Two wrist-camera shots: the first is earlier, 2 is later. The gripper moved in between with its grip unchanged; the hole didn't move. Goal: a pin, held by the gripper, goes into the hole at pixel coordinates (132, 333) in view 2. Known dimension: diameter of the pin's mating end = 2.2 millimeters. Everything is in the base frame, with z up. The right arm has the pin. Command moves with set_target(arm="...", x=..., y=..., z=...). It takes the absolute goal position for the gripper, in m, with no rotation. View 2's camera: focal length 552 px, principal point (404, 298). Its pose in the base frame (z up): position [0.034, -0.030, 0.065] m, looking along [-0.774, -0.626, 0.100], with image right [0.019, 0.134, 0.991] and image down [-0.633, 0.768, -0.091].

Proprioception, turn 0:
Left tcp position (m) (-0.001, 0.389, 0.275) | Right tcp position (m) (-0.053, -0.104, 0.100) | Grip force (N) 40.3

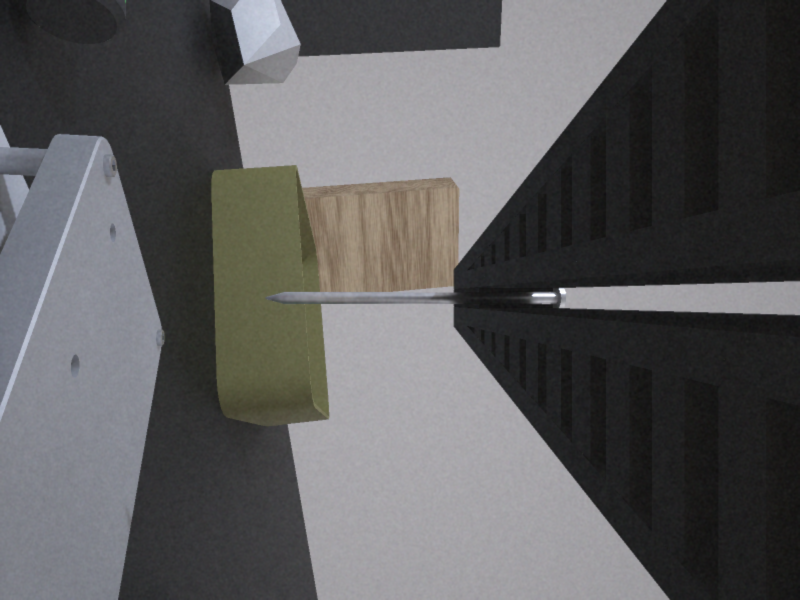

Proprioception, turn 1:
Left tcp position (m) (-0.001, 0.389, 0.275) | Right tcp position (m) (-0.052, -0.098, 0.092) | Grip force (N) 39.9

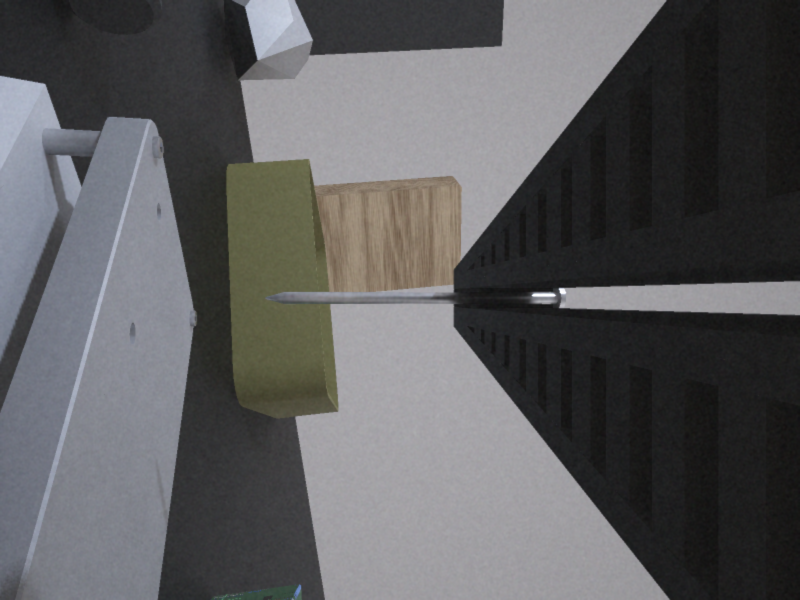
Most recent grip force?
39.9 N
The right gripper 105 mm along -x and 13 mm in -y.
set_target(arm="right", x=-0.157, y=-0.111, z=0.092)
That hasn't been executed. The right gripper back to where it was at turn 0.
set_target(arm="right", x=-0.053, y=-0.104, z=0.100)
